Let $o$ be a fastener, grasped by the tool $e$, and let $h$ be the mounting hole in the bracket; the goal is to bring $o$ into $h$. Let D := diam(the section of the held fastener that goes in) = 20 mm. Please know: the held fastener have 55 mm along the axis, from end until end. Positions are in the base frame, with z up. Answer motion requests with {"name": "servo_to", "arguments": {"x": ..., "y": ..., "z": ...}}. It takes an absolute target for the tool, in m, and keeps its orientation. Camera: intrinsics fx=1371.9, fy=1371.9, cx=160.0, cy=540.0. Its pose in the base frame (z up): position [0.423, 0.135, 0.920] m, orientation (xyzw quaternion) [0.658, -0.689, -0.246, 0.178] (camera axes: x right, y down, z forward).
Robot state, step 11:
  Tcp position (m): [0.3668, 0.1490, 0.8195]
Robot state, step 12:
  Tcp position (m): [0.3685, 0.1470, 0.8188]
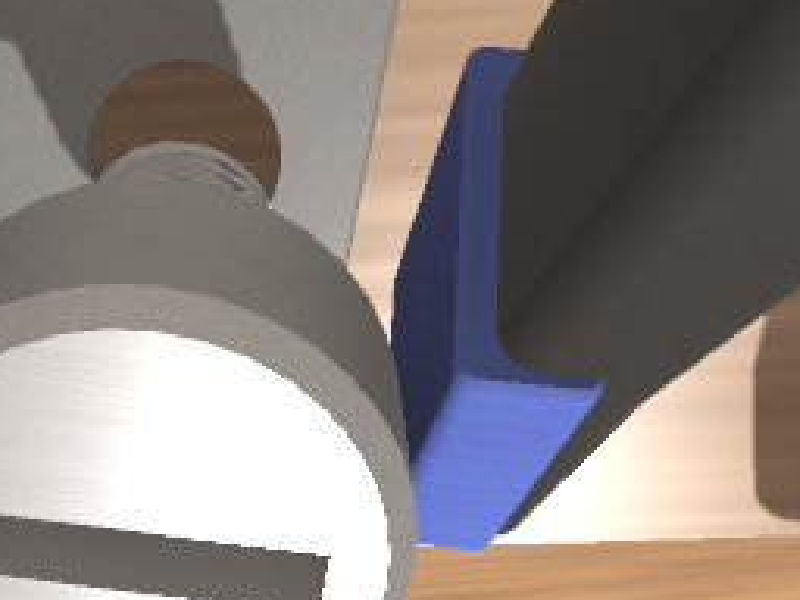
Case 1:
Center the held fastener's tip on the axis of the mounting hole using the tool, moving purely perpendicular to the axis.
{"name": "servo_to", "arguments": {"x": 0.3722, "y": 0.1470, "z": 0.8188}}
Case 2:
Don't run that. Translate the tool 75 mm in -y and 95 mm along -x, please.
{"name": "servo_to", "arguments": {"x": 0.2735, "y": 0.0720, "z": 0.8188}}
